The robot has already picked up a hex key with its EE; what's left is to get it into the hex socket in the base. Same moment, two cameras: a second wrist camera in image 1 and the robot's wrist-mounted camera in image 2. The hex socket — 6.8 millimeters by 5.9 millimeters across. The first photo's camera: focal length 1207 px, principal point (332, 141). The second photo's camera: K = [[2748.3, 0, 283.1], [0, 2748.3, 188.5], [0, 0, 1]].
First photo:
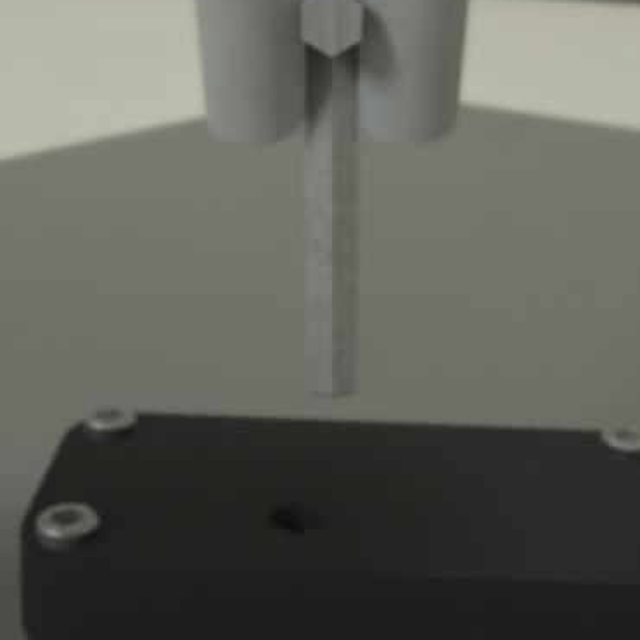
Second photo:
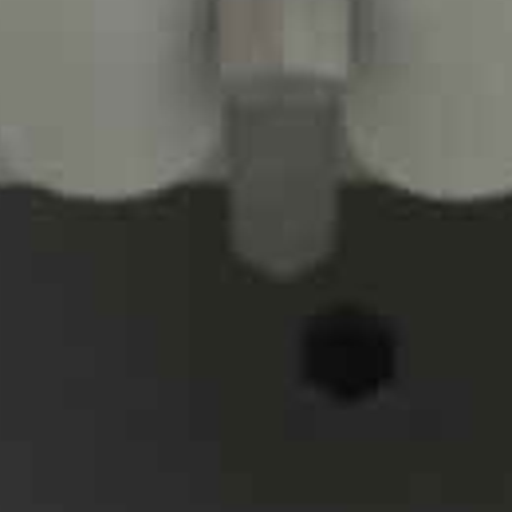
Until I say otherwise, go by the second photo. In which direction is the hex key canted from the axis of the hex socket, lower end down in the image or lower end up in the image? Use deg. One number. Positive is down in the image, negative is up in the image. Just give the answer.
0

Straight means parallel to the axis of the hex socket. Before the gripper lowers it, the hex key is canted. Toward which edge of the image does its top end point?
Right

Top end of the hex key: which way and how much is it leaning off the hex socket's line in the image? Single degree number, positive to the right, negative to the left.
2°

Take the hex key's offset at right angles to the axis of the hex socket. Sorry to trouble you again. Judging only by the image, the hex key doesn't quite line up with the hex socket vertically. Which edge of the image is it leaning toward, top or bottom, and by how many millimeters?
Top, 4 mm

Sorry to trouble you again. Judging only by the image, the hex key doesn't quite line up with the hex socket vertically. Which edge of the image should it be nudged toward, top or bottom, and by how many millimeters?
Bottom, 4 mm
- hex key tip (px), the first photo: (331, 387)
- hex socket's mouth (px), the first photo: (296, 517)
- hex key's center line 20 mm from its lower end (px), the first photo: (331, 205)
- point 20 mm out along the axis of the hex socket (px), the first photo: (302, 350)
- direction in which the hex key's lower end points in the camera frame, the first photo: [0.00, 0.98, 0.21]
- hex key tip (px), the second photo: (283, 228)
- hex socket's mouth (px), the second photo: (348, 351)
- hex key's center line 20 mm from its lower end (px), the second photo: (283, 139)
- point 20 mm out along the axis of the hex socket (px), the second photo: (341, 287)
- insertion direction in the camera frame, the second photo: [0.04, 0.23, 0.97]
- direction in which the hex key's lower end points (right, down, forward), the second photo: [0.00, 0.23, 0.97]
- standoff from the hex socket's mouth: 0.017 m
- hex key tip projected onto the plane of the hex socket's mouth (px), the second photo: (295, 290)
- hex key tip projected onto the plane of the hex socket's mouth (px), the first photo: (325, 537)
